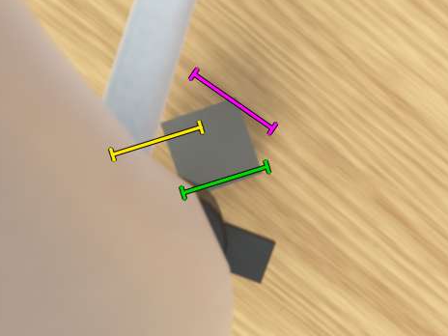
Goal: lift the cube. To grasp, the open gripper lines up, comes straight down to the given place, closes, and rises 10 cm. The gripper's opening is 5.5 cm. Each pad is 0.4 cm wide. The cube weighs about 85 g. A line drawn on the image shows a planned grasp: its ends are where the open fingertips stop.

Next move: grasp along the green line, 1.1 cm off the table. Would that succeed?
Yes.
